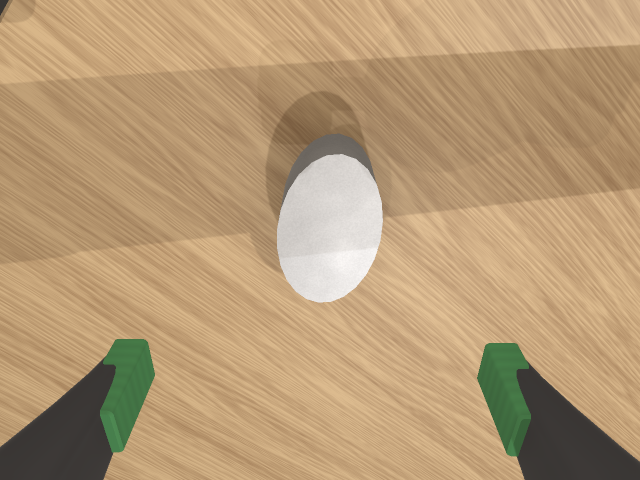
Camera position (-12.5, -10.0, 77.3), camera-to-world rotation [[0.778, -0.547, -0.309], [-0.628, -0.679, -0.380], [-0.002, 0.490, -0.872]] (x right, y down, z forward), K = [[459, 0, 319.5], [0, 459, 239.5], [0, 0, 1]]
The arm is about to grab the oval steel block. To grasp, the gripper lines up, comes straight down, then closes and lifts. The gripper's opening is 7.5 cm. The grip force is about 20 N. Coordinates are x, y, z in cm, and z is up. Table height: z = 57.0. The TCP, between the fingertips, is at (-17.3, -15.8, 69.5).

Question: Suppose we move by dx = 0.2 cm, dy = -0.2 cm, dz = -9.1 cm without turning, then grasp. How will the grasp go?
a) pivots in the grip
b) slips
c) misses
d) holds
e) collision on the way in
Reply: c
